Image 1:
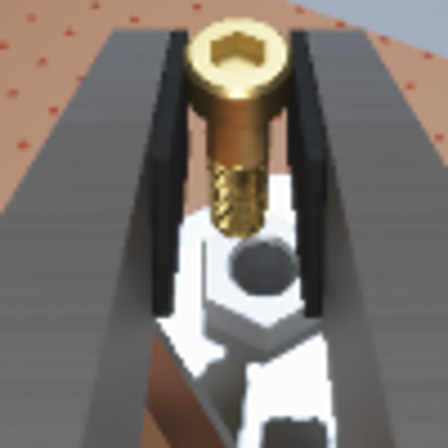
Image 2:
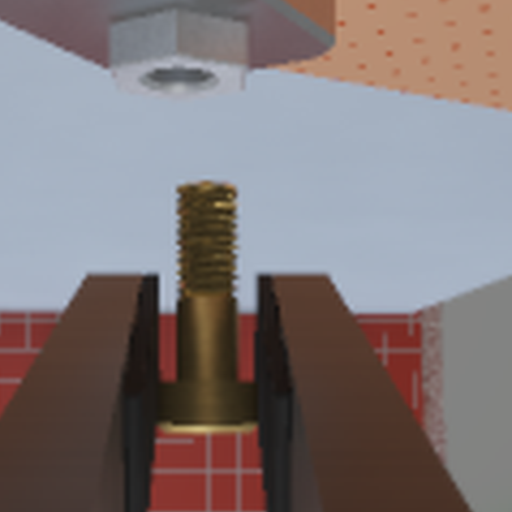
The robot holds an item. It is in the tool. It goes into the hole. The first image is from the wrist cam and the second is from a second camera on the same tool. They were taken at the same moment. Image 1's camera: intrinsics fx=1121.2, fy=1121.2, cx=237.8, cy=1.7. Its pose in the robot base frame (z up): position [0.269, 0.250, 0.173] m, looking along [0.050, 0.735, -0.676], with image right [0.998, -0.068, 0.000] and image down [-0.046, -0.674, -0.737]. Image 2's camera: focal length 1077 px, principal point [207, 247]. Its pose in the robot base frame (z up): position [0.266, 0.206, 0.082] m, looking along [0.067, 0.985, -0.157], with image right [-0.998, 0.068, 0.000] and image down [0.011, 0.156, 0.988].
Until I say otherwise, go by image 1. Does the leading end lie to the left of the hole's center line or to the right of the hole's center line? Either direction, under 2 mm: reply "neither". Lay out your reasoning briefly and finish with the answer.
Leading end at [238, 216], hole at [263, 265]
Gap along the axis ≈ 14.8 mm
Pushed straight in, it lands at [238, 280]
Its miss has a component of 25.3 px left
Scale that way ≈ 7.15 px/mm
Offset = 25.3 / 7.15 = 3.5 mm
Answer: Left
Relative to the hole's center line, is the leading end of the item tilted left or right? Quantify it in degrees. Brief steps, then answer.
Leading end at [238, 216]
30 mm back along its center line: [238, 53]
If it were straight, that would be at [238, 53]
The difference has a component of 0.0 px left
At about 8.92 px/mm, that's 0.0 / 8.92 = 0.0 mm
Its rear end leans asin(0.0 / 30) = 0° that way
Answer: 0°
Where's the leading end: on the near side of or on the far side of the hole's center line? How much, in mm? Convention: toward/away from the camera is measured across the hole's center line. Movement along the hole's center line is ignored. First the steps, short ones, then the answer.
Image 1: leading end at [238, 216], hole at [263, 265]
Image 2: leading end at [207, 187], hole at [179, 80]
Let g be the gap along the axis, d the offset away from image 1's camera, and s the offset to the right in image 1
s ≈ -3.5 mm
In image 1 it looks 6.1 mm out along the axis: 0.56 g + 0.83 d + 0.02 s = 6.1
In image 2 it looks 13.3 mm out along the axis: 0.95 g + 0.31 d = 13.3
Solving: g = 14.8 mm, d = -2.6 mm
Answer: 2.6 mm to the near side
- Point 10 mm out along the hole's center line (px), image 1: [264, 222]
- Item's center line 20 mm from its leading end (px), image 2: [207, 347]
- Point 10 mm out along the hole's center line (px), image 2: [179, 155]
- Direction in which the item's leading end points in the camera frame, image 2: [0.00, -0.99, 0.16]
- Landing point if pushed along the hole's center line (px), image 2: [207, 74]
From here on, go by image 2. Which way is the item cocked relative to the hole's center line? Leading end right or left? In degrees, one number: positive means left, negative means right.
0
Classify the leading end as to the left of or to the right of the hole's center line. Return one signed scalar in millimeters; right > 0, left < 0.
3.6
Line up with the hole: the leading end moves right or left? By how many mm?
3.6 mm left
